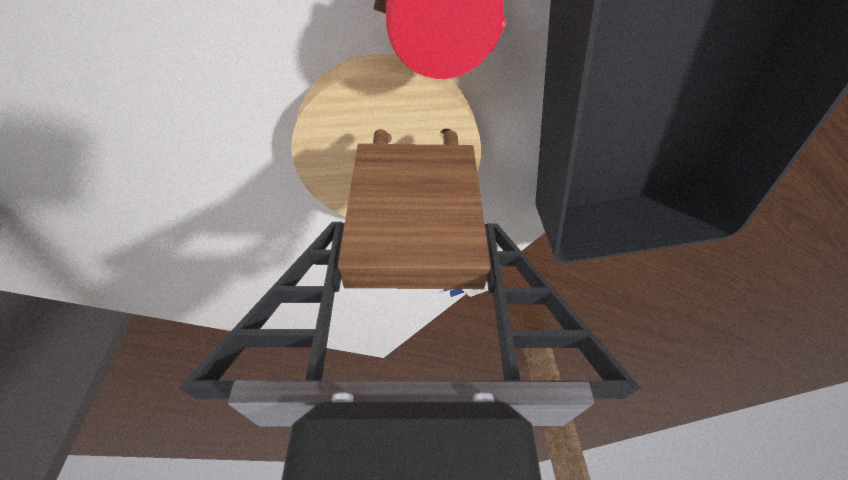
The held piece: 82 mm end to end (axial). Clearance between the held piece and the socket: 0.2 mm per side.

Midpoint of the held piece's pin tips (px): (415,135)
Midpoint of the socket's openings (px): (415,136)
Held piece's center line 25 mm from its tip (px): (415,169)
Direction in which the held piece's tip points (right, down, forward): [-0.01, -0.79, 0.62]
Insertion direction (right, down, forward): [-0.07, -0.77, 0.63]
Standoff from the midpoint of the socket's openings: 20.4 mm
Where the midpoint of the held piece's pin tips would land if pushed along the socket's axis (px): (413,111)

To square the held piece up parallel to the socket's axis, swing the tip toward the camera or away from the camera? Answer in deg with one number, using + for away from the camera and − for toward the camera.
+1

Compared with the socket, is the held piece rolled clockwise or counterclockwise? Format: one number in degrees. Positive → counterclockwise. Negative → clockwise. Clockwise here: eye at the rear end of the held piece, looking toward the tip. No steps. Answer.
-3

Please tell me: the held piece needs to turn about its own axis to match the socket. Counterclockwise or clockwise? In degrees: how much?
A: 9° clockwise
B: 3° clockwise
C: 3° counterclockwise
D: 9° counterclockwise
C

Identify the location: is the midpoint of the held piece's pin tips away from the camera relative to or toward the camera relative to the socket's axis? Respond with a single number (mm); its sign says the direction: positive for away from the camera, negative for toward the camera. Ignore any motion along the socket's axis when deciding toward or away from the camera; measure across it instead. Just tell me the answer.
-15.0

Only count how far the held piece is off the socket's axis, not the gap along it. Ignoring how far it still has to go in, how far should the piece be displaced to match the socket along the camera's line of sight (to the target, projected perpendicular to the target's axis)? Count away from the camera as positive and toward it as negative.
+15.0 mm

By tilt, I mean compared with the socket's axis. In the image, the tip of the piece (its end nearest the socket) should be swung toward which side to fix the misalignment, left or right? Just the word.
left

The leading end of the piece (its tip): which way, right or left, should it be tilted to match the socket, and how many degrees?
Left, 3°
